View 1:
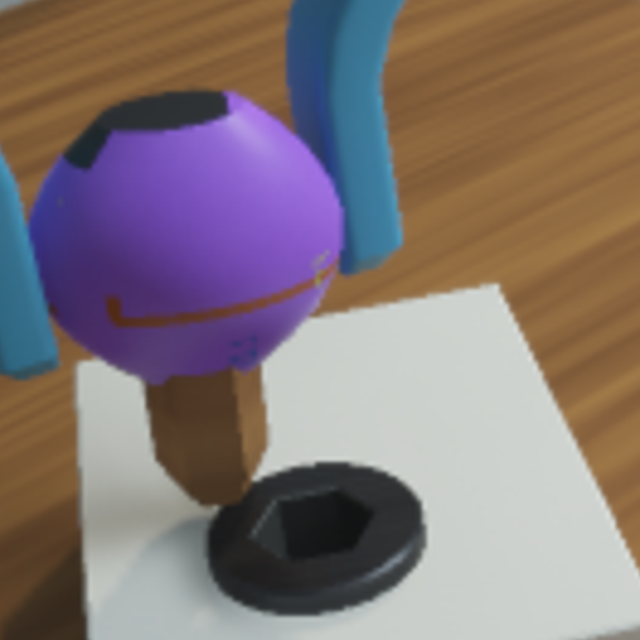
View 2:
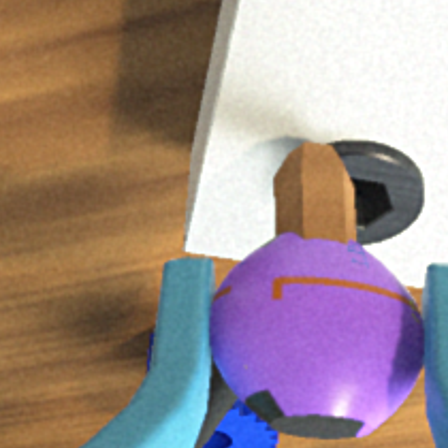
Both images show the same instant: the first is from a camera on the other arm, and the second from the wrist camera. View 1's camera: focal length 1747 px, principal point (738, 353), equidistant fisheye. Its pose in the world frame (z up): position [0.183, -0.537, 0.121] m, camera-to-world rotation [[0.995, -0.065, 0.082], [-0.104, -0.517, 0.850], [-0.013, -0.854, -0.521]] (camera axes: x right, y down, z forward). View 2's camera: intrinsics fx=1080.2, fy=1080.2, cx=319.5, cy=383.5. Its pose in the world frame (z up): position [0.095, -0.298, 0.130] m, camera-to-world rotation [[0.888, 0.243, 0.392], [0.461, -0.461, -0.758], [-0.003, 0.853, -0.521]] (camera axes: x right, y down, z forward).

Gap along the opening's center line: 1 mm
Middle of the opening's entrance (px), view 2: (354, 203)
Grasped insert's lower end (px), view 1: (217, 485)
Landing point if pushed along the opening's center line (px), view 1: (218, 489)
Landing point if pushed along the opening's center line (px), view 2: (313, 154)
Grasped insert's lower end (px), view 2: (313, 156)
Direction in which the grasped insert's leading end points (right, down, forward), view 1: [-0.07, 0.82, 0.57]
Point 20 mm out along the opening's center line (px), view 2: (356, 314)
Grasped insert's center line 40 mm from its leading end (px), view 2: (321, 418)
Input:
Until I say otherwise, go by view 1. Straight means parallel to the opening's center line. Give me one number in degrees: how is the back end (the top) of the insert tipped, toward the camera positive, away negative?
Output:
+5°
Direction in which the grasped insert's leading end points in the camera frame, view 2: [-0.03, -0.90, 0.44]
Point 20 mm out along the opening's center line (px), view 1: (280, 342)
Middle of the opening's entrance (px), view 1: (313, 523)
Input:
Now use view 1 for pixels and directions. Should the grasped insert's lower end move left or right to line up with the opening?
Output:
Right
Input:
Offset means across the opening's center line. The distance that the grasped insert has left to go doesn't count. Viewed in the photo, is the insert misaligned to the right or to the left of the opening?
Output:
Left
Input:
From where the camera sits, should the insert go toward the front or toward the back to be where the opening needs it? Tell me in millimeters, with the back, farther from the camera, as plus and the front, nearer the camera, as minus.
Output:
-9 mm
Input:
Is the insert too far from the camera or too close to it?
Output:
Too far from the camera, by 9 mm.
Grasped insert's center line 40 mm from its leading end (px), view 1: (170, 122)
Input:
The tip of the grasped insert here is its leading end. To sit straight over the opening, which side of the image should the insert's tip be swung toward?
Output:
Right
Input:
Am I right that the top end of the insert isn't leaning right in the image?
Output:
No
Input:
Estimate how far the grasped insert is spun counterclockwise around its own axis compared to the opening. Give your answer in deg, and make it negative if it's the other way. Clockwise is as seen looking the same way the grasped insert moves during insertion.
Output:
0
